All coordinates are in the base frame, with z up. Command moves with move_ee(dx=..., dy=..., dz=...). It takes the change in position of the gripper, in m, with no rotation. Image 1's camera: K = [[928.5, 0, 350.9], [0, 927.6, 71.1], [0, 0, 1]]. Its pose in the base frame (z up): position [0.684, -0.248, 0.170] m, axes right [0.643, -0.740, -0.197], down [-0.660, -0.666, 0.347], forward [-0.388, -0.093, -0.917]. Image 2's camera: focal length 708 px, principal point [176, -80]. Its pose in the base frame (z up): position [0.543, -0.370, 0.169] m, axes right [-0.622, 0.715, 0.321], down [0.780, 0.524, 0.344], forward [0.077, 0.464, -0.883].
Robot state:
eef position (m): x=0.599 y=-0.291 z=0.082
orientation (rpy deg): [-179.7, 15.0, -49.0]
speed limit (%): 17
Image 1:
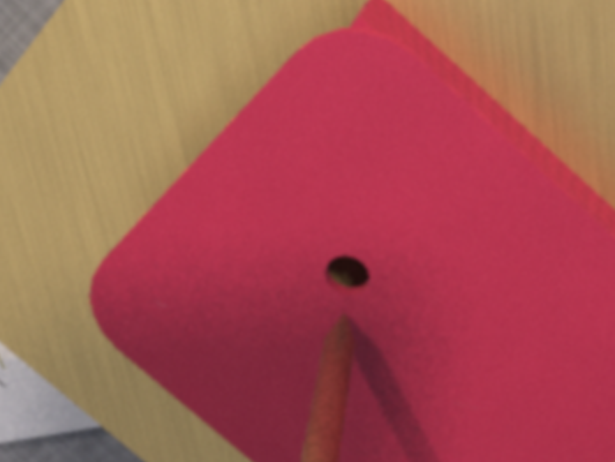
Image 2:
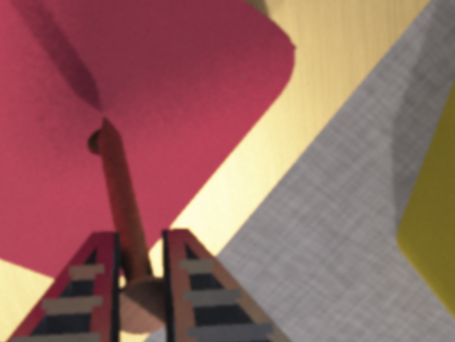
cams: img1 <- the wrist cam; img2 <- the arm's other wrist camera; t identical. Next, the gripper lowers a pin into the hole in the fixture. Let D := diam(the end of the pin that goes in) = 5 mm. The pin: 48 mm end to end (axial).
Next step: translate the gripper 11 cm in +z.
move_ee(dx=0.000, dy=0.000, dz=0.110)
